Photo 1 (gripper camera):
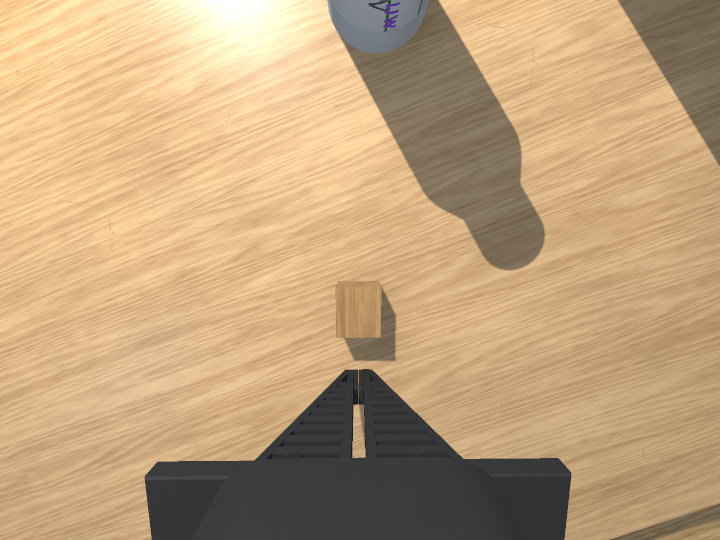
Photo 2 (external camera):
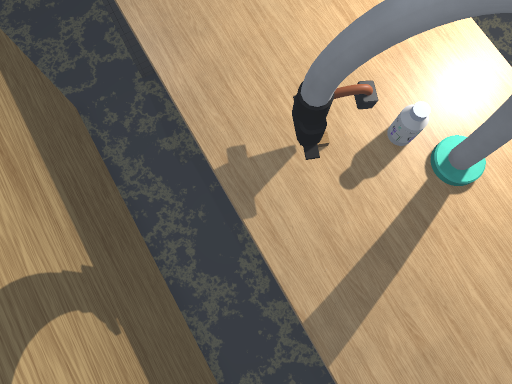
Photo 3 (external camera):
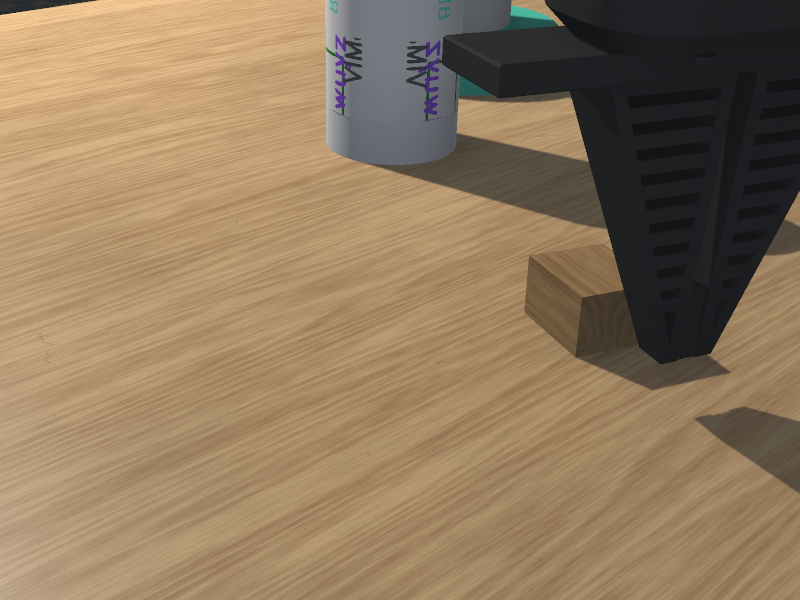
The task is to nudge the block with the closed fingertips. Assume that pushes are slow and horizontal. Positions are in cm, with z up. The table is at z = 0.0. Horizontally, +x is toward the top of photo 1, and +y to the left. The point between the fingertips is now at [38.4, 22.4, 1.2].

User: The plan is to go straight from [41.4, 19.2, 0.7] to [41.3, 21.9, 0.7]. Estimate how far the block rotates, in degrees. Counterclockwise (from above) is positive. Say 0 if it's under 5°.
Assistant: -19
